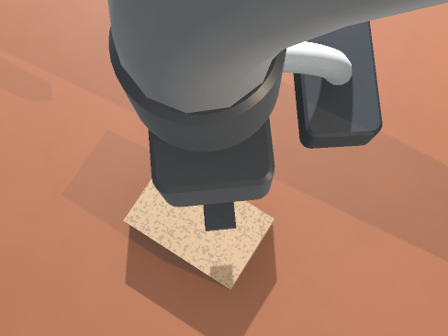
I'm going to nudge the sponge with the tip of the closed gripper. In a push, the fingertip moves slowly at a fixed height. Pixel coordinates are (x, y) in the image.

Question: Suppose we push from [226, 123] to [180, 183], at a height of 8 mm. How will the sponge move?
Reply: It slides, and turns counterclockwise by about 20° (seen from above).
